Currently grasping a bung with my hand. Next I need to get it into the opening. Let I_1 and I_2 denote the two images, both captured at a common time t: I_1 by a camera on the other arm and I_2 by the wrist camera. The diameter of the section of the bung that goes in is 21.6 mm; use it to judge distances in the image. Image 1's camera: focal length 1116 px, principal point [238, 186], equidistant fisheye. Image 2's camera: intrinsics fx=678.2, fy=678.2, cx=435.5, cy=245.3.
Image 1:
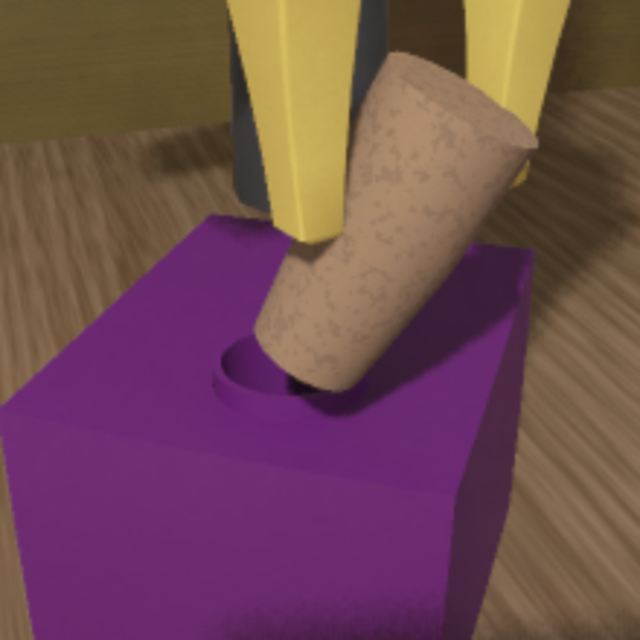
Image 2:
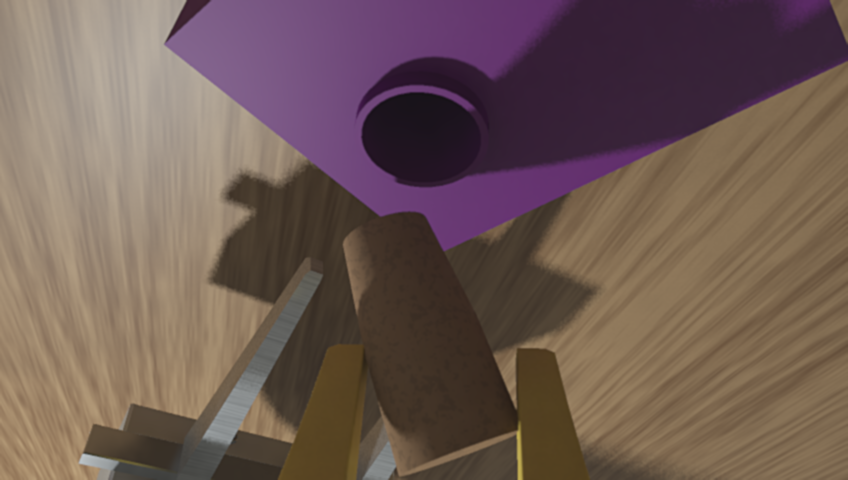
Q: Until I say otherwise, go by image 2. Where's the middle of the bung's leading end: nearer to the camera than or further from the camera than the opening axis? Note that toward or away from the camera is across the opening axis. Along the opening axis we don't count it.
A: Further
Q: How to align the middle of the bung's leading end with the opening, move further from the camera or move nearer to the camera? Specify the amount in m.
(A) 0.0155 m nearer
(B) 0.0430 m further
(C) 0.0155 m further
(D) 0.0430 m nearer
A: A
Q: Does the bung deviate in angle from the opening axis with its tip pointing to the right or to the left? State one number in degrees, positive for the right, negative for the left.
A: -24
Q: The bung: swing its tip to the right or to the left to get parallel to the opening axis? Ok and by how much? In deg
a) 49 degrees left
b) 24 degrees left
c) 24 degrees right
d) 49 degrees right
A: c
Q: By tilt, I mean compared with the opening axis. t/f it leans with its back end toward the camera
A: false
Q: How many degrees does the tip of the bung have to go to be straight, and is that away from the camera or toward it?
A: 16°, away from the camera
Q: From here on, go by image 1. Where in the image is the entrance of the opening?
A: [290, 360]
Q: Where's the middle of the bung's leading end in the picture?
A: [307, 351]
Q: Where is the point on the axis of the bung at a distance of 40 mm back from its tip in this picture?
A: [452, 118]
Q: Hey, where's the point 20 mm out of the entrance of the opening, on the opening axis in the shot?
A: [289, 245]
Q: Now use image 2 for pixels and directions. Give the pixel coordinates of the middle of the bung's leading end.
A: [385, 233]
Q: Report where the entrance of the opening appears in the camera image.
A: [421, 140]
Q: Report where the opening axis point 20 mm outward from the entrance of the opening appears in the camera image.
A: [413, 221]
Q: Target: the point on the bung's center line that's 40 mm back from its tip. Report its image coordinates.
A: [456, 435]
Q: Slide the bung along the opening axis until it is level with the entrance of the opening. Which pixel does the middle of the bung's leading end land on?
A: [390, 194]
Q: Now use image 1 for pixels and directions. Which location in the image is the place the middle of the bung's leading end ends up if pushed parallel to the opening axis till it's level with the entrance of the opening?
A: [306, 412]
